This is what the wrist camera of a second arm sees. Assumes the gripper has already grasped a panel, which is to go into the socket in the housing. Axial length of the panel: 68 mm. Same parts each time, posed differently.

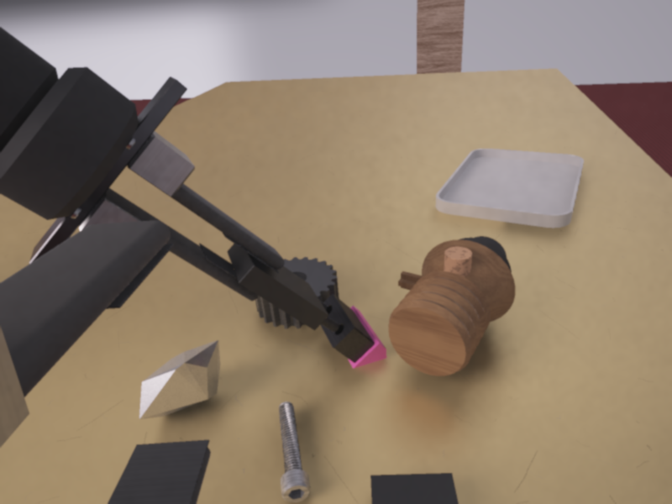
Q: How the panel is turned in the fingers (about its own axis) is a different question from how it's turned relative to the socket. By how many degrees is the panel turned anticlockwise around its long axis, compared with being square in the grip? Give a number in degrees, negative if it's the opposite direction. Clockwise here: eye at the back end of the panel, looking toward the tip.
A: -4.9
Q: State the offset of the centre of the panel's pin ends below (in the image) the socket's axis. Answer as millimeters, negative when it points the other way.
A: 0.5
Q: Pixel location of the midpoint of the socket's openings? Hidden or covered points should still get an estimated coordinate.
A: [333, 319]
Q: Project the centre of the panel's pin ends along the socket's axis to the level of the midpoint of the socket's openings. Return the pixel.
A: [334, 321]

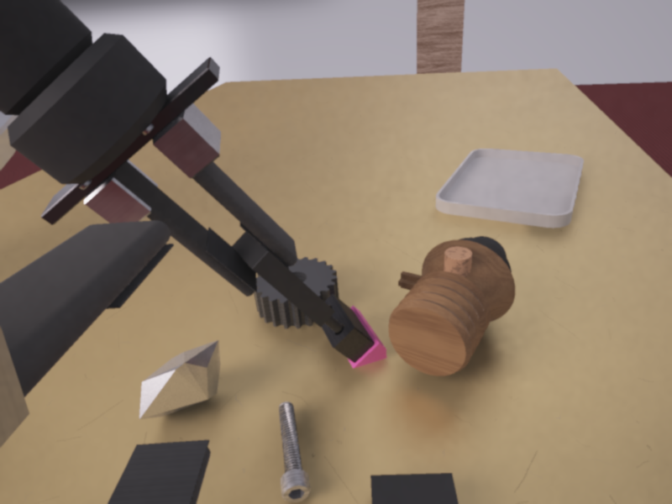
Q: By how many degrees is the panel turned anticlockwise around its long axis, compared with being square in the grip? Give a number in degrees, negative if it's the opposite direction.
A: 22.9
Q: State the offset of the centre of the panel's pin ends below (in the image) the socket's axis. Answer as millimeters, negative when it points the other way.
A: 1.5
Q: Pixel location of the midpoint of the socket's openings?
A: [333, 319]
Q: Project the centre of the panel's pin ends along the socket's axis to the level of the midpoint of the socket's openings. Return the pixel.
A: [336, 325]

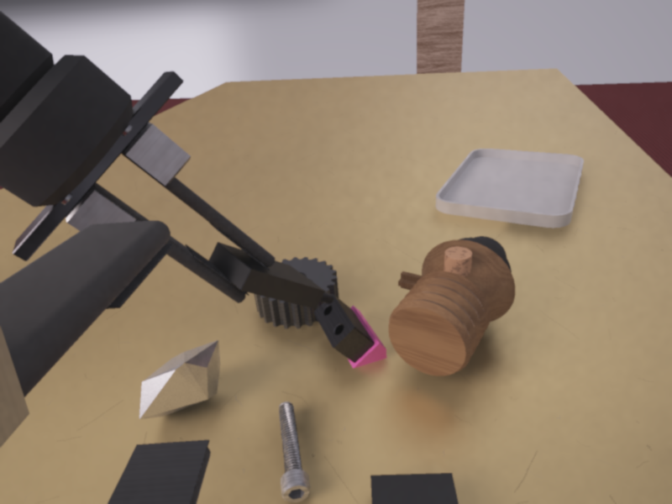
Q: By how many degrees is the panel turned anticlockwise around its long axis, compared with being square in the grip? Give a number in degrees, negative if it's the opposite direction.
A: 1.9
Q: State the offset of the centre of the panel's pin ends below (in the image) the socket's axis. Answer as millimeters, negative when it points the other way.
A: -8.2
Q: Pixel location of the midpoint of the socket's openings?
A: [333, 319]
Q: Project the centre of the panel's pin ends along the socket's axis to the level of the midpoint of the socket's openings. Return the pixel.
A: [333, 301]

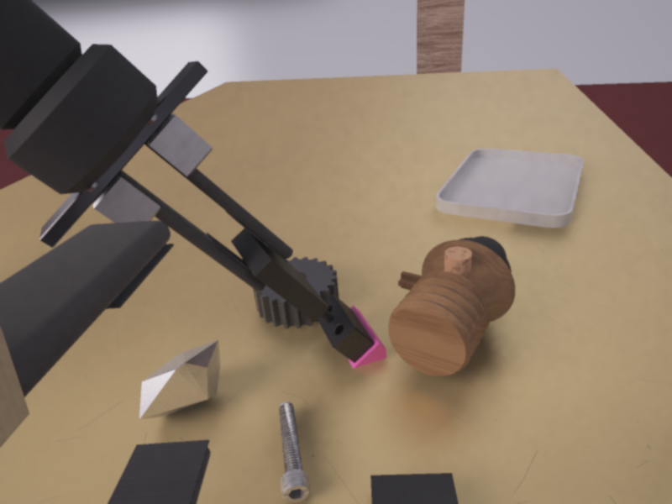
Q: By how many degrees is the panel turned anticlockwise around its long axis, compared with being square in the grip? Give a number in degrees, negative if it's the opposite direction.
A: -7.0
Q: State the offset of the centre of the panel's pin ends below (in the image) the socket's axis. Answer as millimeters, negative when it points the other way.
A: -1.0
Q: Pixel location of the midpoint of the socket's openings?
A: [333, 319]
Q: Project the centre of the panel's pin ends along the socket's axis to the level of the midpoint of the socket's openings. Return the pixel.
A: [328, 313]

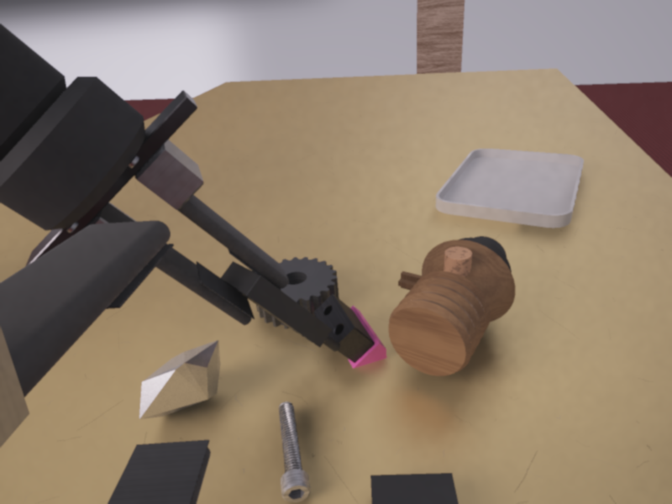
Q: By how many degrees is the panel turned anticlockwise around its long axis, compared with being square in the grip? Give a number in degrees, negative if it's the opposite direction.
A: 19.6
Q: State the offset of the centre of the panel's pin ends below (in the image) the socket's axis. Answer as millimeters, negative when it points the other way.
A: 12.0
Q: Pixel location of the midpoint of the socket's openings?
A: [333, 319]
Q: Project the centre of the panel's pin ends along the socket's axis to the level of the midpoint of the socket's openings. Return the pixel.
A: [328, 342]
